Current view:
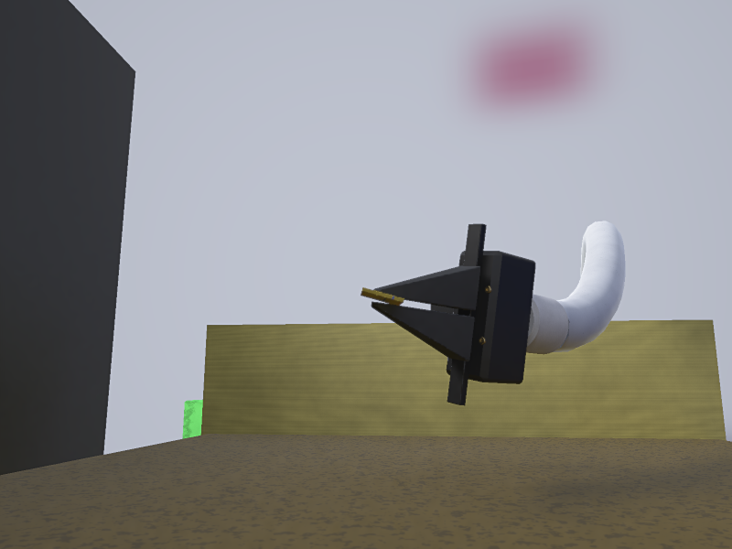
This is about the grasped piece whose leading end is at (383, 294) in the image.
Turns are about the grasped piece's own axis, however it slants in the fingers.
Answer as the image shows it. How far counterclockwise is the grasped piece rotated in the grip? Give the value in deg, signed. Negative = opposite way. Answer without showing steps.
-8
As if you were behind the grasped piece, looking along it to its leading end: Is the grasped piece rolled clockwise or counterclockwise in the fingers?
counterclockwise
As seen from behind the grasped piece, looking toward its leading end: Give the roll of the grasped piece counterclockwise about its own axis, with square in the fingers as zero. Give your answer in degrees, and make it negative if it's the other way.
8
